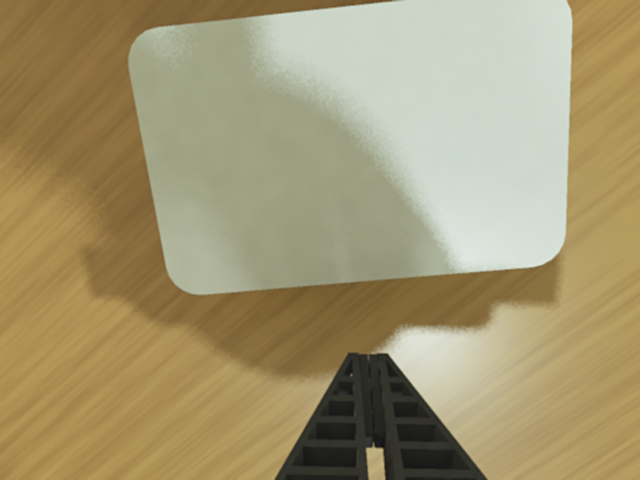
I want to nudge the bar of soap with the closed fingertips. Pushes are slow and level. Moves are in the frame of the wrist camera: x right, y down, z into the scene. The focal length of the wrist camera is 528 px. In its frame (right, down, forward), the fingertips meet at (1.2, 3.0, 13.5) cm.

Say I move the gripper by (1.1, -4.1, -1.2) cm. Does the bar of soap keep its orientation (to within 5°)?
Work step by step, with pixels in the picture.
The push goes from (367, 359) to (419, 196).
In the picture, it goes mostly up.
The center of mass is at (352, 147).
The push's line passes right of the center of mass.
Pushing up, right of the center of mass, turns it counterclockwise.
Answer: No.
